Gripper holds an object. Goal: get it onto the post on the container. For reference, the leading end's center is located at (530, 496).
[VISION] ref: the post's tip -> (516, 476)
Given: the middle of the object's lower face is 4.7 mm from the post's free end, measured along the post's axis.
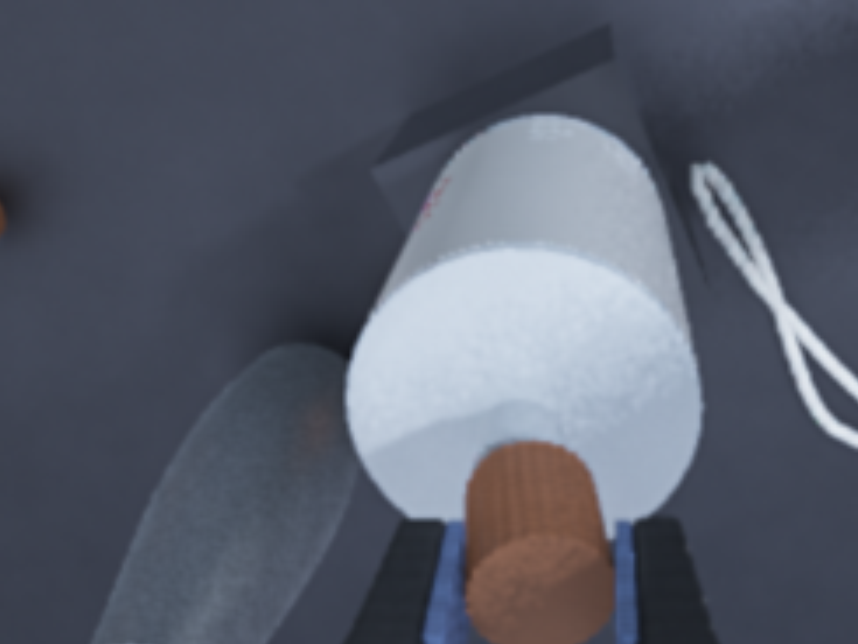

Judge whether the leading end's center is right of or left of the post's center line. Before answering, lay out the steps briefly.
Leading end at (530, 496), post at (516, 476)
Gap along the axis ≈ 4.7 mm
Pushed straight on, it lands at (532, 476)
Its miss has a component of 15.3 px right
Scale that way ≈ 7.31 px/mm
Offset = 15.3 / 7.31 = 2.1 mm
=> Right

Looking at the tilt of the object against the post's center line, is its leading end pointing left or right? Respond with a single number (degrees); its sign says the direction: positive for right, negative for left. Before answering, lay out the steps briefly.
Leading end at (530, 496)
20 mm back along its center line: (542, 597)
If it were straight, that would be at (520, 597)
The difference has a component of 21.5 px right
At about 8.77 px/mm, that's 21.5 / 8.77 = 2.5 mm
Its back end leans asin(2.5 / 20) = 7° that way, so its leading end points left
=> -7

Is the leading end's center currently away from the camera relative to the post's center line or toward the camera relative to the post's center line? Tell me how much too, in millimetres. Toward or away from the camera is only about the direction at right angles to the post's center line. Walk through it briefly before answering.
Leading end at (530, 496), post at (516, 476)
Gap along the axis ≈ 4.7 mm
Pushed straight on, it lands at (532, 476)
Its miss has a component of 2.2 px toward the camera
Scale that way ≈ 6.08 px/mm
Offset = 2.2 / 6.08 = 0.4 mm
=> Toward, 0.4 mm

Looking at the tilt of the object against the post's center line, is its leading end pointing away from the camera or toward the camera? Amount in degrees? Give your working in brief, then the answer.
If it were straight, the object would be seen about 35° from end-on
It's seen about 35° from end-on
Its back end leans 35 - 35 = 0°
=> 0°
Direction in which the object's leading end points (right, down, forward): [-0.11, -0.46, 0.88]
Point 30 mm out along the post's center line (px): (498, 631)
